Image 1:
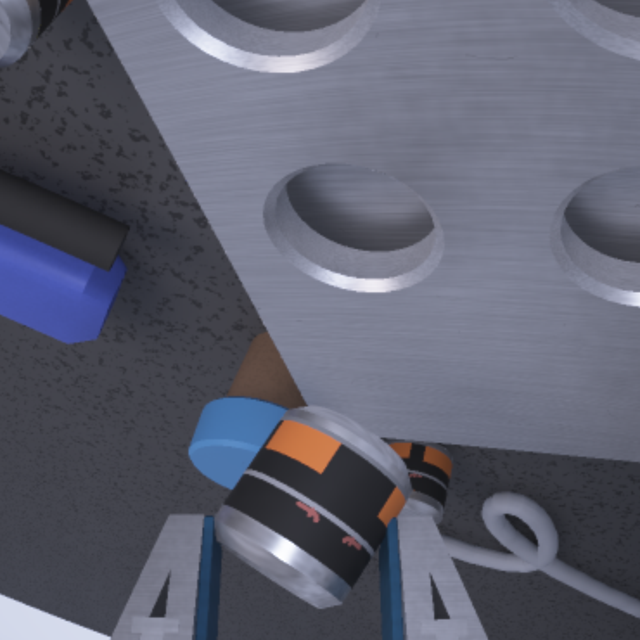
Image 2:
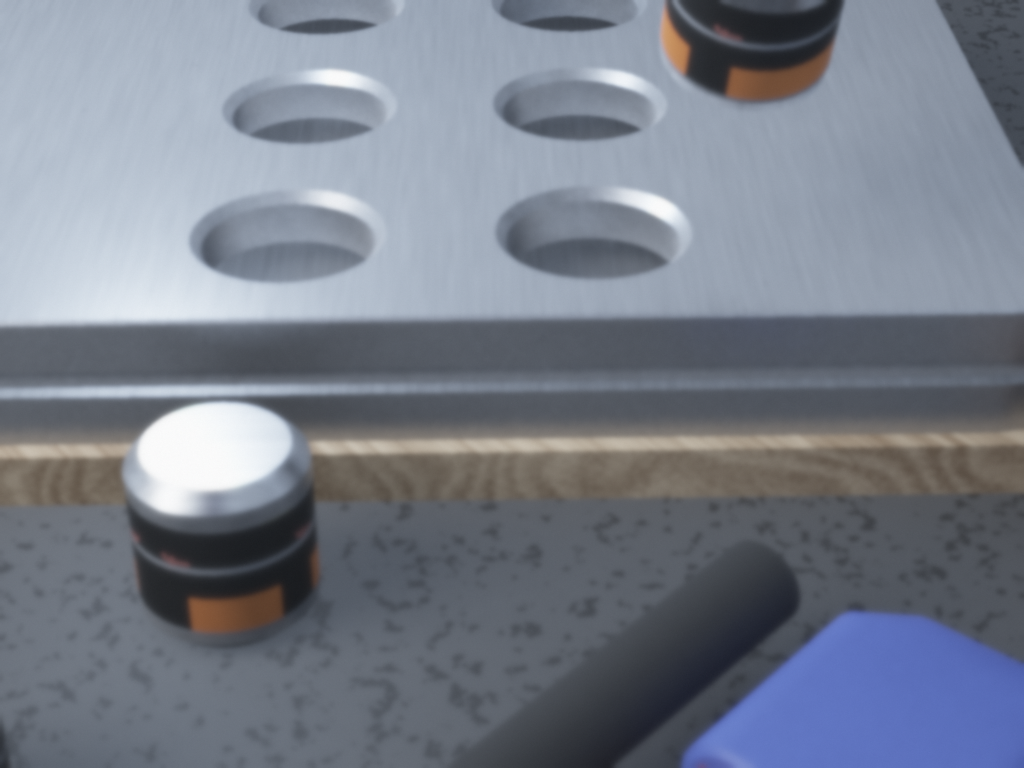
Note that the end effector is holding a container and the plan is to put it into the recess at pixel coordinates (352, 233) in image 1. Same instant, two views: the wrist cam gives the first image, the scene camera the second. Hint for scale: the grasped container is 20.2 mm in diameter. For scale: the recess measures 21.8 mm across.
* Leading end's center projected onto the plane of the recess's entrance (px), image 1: (386, 314)

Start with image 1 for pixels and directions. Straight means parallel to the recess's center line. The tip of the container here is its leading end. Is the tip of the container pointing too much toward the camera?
Yes

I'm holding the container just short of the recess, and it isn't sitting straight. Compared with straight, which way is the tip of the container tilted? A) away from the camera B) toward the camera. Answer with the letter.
B
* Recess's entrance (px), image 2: (593, 230)
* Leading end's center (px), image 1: (355, 441)
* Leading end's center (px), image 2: (742, 62)
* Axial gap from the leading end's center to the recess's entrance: 22 mm

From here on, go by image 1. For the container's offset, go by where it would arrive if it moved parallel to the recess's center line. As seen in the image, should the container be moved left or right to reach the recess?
Left

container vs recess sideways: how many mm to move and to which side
8 mm, left
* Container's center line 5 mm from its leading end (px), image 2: (748, 31)

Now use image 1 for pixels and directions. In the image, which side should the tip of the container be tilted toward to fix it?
Left

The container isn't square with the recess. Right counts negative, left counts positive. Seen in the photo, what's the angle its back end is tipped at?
18°
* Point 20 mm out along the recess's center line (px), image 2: (595, 82)
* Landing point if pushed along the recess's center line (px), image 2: (732, 224)

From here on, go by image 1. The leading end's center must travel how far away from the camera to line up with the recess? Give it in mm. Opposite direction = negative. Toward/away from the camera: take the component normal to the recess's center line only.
-16

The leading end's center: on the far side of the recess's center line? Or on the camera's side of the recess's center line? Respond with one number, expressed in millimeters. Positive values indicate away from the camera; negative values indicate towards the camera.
16
